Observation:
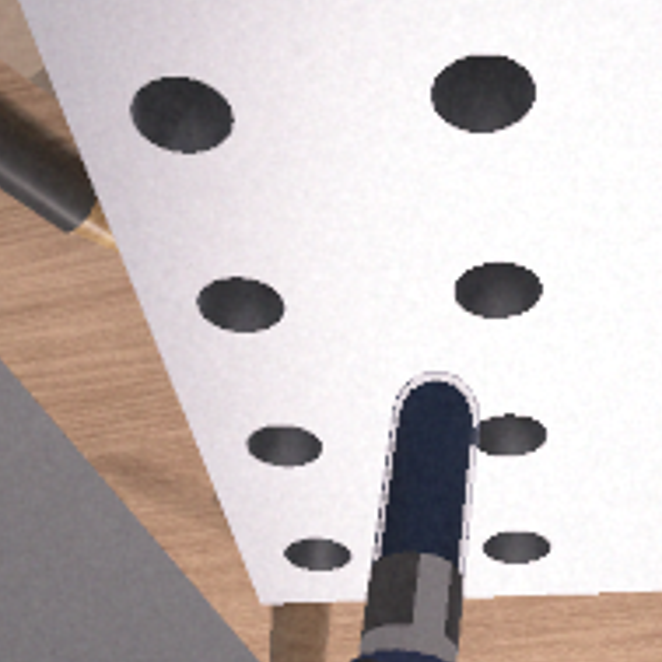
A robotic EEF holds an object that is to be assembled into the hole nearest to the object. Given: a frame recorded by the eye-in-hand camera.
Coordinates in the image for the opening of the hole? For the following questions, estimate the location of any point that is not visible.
(483, 94)

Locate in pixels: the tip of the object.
(440, 381)

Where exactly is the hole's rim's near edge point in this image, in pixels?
(483, 53)

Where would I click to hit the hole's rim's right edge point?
(536, 93)

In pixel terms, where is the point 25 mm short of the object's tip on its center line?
(413, 608)

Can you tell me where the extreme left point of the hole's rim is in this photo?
(430, 95)

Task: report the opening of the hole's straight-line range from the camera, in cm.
16.1 cm

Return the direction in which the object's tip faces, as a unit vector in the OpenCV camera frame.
[0.11, -0.83, 0.55]

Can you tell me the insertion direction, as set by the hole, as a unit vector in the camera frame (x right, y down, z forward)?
[0.02, -0.87, 0.50]

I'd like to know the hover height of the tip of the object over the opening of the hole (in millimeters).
33.4 mm

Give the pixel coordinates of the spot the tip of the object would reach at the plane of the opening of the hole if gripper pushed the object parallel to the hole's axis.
(440, 122)

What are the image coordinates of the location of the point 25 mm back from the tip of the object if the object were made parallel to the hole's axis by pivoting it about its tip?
(439, 619)

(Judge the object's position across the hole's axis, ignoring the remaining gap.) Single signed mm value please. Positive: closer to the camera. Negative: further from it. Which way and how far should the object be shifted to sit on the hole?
3.7

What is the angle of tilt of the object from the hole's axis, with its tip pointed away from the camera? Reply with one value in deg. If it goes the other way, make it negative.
+4

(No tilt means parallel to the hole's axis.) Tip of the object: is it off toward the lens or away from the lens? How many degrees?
Away from the lens, 4°
